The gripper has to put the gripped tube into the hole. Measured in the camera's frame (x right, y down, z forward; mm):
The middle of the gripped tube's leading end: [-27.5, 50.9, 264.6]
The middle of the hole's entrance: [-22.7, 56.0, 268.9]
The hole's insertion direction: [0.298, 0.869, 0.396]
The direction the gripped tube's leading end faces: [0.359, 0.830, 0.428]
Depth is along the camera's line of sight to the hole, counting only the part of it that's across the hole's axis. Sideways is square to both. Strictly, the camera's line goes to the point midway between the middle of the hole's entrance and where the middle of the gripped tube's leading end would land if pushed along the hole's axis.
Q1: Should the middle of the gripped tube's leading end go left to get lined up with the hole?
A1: no

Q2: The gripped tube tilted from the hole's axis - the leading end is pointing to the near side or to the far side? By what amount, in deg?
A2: 1 deg to the far side

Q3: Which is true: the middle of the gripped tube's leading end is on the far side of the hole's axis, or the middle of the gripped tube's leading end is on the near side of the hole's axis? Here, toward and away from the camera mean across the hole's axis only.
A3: near side

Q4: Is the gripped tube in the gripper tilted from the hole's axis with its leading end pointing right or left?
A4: right
